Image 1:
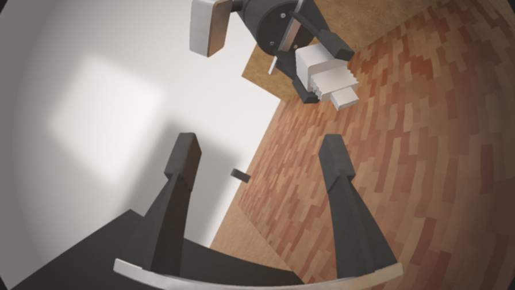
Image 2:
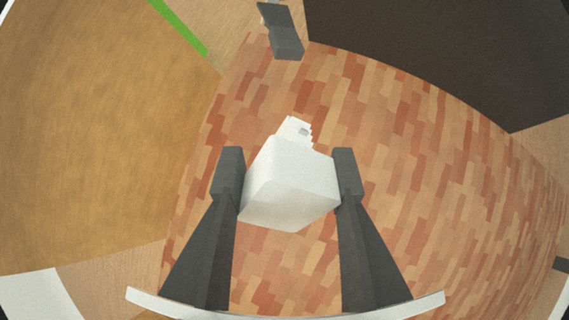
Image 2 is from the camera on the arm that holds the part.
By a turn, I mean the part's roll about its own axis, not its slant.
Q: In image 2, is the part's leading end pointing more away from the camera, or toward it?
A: away
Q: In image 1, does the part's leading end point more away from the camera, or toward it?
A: toward
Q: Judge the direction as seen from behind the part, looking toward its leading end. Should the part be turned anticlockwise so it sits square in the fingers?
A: yes
